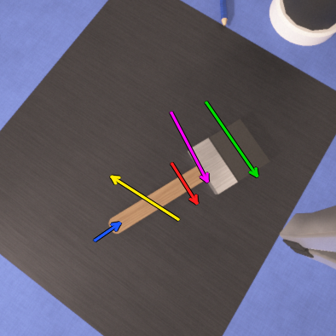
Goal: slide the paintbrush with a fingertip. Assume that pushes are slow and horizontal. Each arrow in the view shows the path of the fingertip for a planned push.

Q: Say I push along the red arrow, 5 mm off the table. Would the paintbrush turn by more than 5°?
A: Yes.
